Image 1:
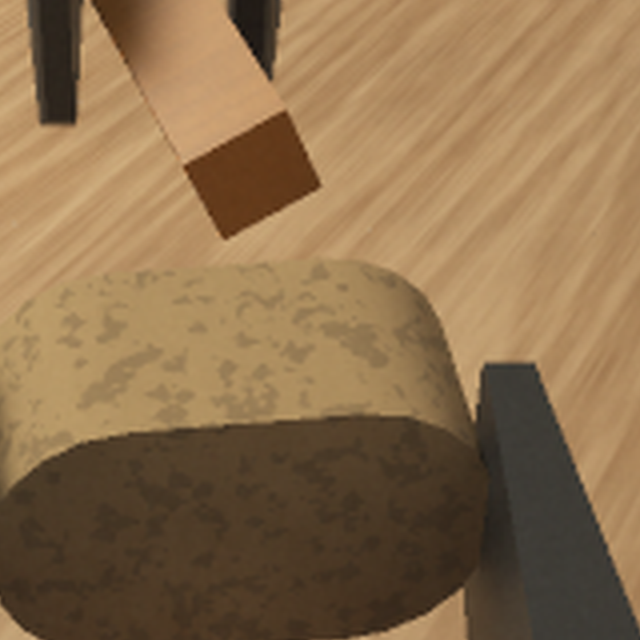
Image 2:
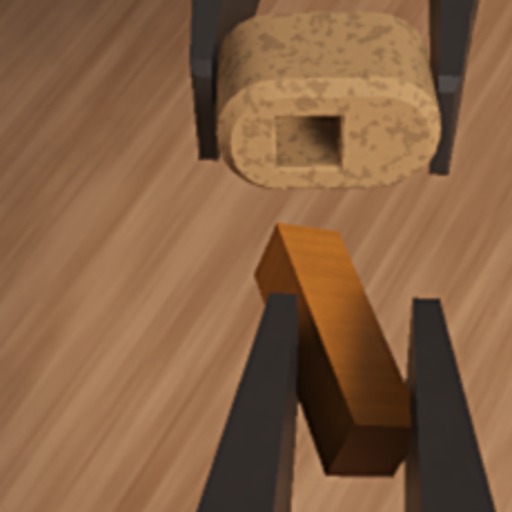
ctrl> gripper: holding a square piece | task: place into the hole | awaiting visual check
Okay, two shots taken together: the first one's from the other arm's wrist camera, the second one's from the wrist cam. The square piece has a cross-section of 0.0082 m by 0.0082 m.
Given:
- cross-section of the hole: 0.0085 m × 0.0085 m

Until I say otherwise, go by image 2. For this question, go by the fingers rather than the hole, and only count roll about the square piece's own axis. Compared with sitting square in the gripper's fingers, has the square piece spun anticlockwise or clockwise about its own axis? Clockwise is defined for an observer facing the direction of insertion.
Clockwise

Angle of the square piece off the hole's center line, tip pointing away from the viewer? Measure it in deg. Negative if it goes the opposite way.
2

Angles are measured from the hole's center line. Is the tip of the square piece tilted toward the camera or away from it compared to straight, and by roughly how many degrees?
Away from the camera, 2°

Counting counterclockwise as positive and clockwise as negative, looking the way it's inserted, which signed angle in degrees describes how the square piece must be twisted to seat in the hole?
22°

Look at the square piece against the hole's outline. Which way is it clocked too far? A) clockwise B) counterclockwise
A

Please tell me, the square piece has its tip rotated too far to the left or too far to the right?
Too far to the left.

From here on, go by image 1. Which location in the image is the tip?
x=254, y=176

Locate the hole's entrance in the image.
x=257, y=360

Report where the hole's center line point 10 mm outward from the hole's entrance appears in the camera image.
x=236, y=265

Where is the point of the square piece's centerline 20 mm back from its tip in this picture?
x=165, y=25

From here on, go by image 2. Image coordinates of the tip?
x=295, y=252

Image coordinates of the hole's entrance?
x=308, y=144

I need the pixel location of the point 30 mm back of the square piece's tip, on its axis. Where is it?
x=370, y=441

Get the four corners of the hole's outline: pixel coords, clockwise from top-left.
x=275, y=118, x=340, y=117, x=339, y=168, x=276, y=169

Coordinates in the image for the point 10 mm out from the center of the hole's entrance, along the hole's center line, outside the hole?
x=312, y=195

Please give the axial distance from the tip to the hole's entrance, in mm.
20 mm

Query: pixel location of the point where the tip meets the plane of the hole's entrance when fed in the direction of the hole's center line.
x=288, y=144

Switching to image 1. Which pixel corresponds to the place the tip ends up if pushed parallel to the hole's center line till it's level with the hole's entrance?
x=296, y=357
